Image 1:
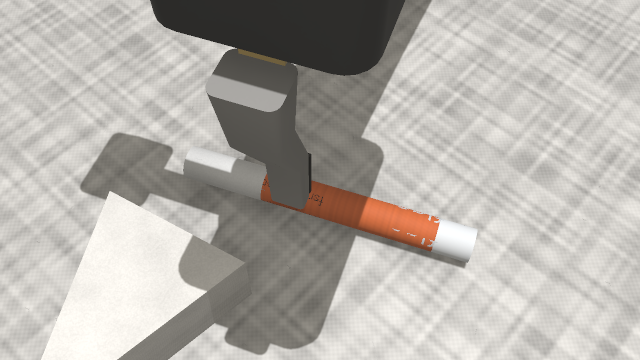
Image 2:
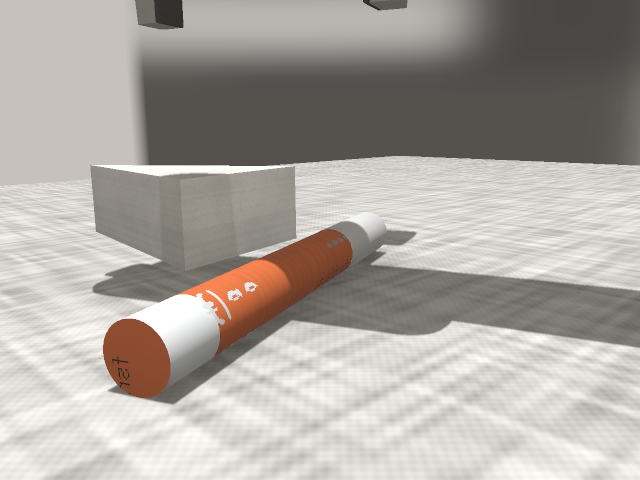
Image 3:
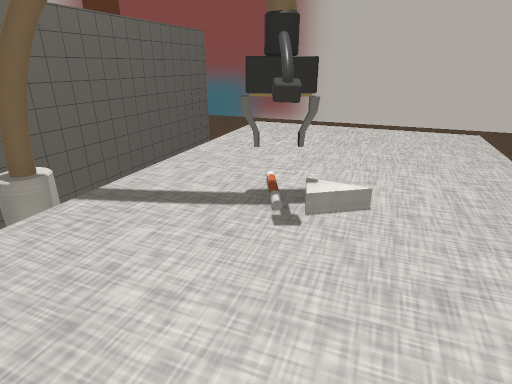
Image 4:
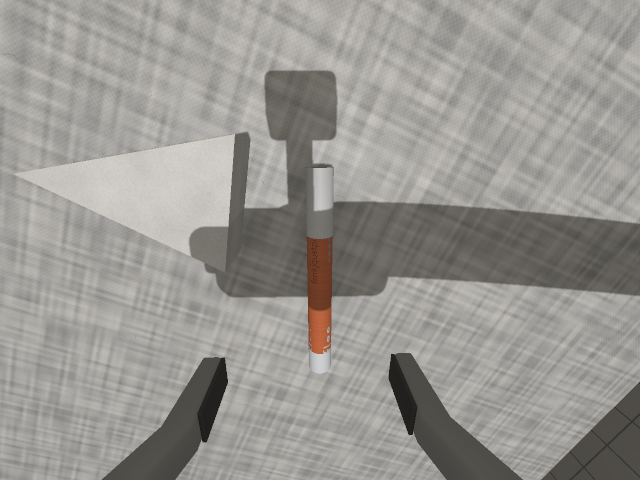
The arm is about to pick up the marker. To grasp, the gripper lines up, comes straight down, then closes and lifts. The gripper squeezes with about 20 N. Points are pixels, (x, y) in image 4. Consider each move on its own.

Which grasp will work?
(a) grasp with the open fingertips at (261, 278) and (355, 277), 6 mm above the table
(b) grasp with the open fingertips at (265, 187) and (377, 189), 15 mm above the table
(a)

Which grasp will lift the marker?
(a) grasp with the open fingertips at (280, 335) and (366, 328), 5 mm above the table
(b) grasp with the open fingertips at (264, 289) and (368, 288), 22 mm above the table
(a)

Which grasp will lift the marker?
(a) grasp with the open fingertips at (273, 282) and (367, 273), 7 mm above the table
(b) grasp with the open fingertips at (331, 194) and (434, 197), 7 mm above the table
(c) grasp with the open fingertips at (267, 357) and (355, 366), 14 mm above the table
(a)

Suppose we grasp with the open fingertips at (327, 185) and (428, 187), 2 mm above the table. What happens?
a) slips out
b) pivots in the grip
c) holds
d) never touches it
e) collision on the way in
e
